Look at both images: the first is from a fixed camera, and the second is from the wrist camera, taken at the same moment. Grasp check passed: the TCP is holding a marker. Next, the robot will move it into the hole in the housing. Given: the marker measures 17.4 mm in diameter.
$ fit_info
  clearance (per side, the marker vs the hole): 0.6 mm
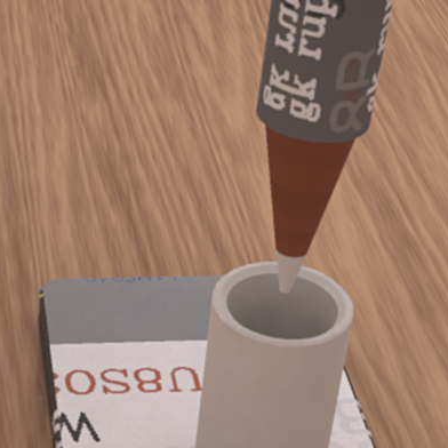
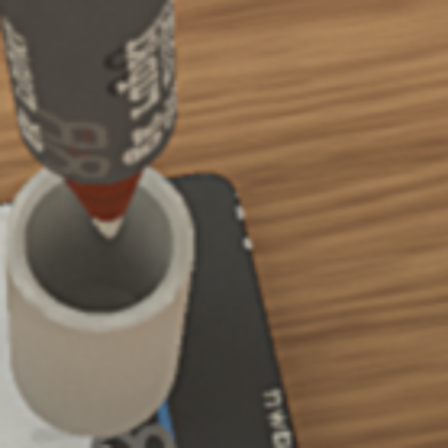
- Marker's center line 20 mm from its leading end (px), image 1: [302, 182]
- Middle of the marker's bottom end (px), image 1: [285, 290]
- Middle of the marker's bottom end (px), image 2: [109, 229]
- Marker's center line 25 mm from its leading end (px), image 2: [99, 137]
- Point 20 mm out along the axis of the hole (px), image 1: [298, 198]
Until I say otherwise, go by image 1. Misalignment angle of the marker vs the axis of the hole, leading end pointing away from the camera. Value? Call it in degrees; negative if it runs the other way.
-4.0
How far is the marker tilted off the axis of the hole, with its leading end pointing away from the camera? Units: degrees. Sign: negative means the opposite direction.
-4.0
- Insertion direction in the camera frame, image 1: [-0.07, 0.81, 0.58]
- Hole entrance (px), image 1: [283, 300]
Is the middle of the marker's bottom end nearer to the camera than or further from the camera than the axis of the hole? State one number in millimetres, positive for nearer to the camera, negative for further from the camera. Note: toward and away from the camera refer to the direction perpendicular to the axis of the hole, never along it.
1
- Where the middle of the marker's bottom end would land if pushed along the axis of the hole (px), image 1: [282, 305]
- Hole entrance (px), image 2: [98, 238]
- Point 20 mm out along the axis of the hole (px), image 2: [102, 169]
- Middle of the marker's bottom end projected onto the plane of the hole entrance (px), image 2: [109, 239]
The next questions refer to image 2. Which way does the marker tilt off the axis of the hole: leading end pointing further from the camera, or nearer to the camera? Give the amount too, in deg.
Nearer, 0.7 deg
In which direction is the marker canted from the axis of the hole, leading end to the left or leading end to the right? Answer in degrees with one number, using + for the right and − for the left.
4.0
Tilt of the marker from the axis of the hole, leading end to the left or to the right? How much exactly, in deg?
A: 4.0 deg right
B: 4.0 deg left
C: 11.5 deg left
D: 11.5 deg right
A
